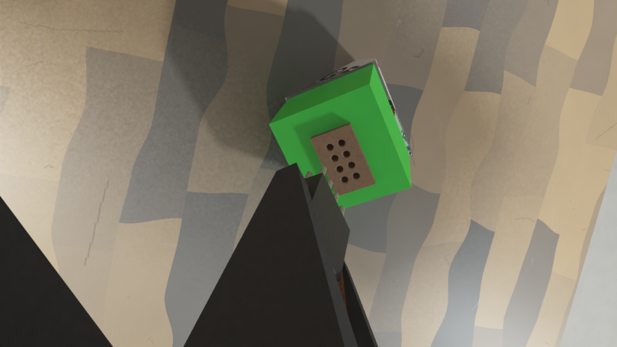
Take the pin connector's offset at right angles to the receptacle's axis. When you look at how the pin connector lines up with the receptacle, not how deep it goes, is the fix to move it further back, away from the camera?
Yes
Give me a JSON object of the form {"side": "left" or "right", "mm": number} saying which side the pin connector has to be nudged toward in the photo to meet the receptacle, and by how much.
{"side": "right", "mm": 3}
